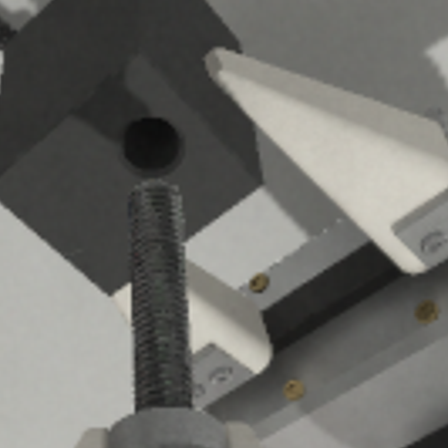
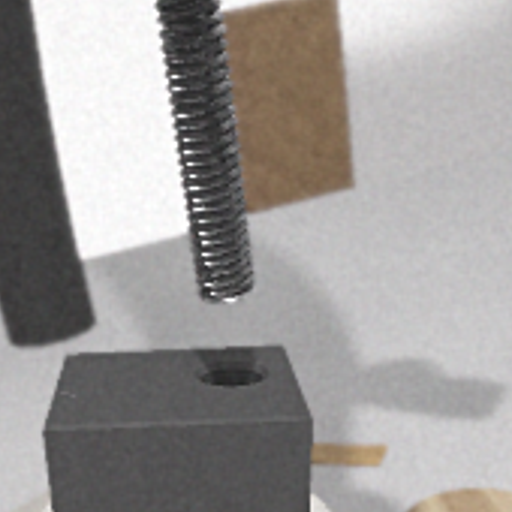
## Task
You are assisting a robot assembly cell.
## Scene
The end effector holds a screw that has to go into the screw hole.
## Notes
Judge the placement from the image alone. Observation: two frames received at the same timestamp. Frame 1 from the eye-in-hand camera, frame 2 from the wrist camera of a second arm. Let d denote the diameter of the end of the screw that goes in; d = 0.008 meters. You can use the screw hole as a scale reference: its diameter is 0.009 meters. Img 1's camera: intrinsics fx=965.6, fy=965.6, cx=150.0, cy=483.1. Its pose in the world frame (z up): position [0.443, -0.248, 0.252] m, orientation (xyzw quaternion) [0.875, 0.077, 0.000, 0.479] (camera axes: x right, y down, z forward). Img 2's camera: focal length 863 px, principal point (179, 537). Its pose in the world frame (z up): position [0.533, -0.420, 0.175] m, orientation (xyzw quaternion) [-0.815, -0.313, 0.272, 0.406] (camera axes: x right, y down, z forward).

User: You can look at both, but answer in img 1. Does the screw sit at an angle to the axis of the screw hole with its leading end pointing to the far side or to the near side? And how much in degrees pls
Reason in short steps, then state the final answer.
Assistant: If it were straight, the screw would be seen about 33° from end-on
It's seen about 46° from end-on
Its back end leans 46 - 33 = 13° to the far side, so its leading end points to the near side
Answer: Near side, 13°
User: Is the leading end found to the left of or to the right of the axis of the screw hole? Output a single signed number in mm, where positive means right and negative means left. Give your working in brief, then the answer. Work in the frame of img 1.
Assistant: Leading end at (154, 198), screw hole at (151, 147)
Gap along the axis ≈ 11.6 mm
Pushed straight in, it lands at (153, 155)
Its miss has a component of 1.9 px right
Scale that way ≈ 6.54 px/mm
Offset = 1.9 / 6.54 = 0.3 mm
Answer: 0.3
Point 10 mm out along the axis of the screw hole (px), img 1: (152, 184)
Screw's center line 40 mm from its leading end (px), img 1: (165, 435)
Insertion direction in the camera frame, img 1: [-0.02, -0.76, 0.65]
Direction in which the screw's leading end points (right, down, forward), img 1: [-0.03, -0.88, 0.47]
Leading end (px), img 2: (227, 291)
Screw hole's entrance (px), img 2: (231, 373)
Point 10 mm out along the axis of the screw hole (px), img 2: (231, 301)
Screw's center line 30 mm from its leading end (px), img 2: (192, 36)
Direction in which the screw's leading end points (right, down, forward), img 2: [0.16, 0.76, 0.63]
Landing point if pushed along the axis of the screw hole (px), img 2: (227, 376)
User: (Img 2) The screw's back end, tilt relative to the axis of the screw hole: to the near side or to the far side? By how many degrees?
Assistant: Near side, 10°
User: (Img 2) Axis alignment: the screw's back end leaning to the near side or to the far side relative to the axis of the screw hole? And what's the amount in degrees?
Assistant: Near side, 10°
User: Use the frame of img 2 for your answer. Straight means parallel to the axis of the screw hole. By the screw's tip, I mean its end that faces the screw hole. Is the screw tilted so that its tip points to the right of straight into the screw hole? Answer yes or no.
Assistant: yes
